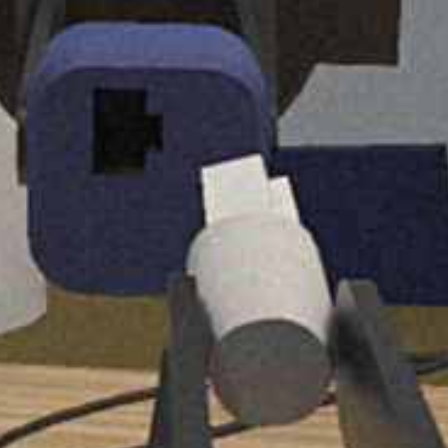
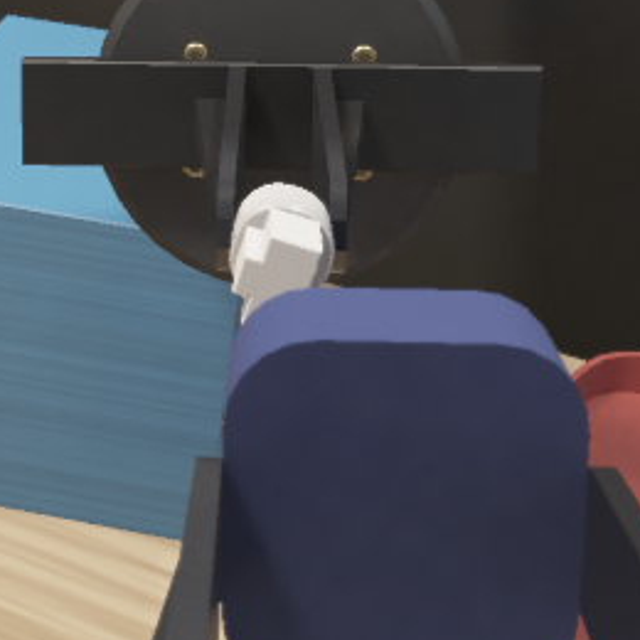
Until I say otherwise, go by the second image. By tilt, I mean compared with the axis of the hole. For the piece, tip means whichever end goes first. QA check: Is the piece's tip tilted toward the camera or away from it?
The tip is tilted 2° toward the camera.
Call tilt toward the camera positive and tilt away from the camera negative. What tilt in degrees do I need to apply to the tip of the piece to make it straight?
-2°
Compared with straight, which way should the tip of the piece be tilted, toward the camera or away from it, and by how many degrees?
Away from the camera, 2°
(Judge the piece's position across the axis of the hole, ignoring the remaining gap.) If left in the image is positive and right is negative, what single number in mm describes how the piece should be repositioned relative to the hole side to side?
-14.1 mm
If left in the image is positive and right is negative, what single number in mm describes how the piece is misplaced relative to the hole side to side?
+14.1 mm
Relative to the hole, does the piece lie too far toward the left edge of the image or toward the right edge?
It lies too far toward the left edge.
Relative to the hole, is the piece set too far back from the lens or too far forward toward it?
Too far forward toward the lens, 3.5 mm.
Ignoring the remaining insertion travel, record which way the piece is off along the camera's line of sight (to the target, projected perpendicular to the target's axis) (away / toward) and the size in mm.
Toward, 3.5 mm
